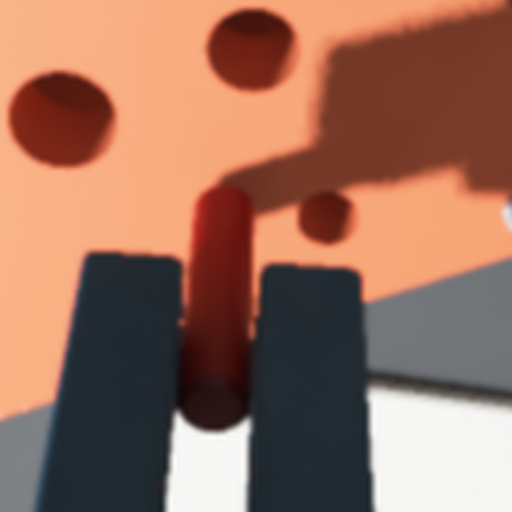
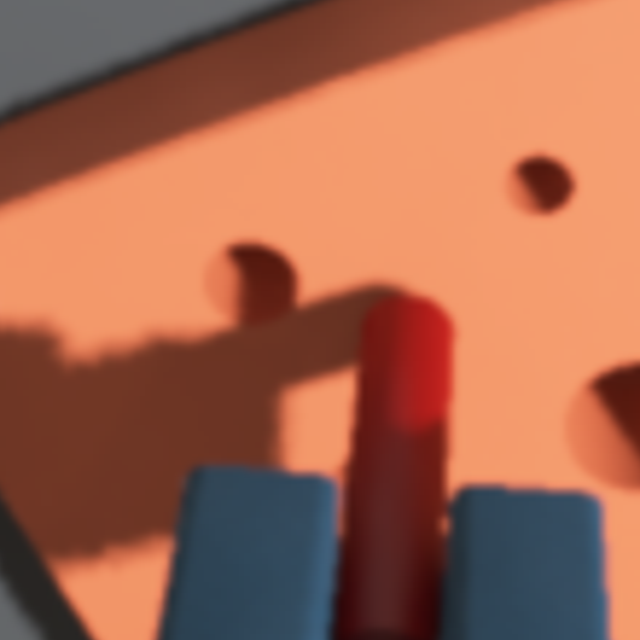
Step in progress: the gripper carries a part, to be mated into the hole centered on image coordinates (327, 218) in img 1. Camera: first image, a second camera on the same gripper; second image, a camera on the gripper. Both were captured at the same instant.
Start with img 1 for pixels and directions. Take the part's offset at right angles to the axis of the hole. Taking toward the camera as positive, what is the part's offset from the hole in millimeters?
2 mm

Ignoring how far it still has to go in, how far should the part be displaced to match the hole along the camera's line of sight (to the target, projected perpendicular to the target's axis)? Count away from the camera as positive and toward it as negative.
+2 mm

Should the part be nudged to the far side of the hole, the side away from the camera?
Yes

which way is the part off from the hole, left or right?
left

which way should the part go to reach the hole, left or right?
right

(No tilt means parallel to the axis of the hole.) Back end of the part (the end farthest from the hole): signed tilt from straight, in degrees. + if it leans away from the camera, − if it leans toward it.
-2.0°

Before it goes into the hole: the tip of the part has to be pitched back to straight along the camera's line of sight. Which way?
Toward the lens
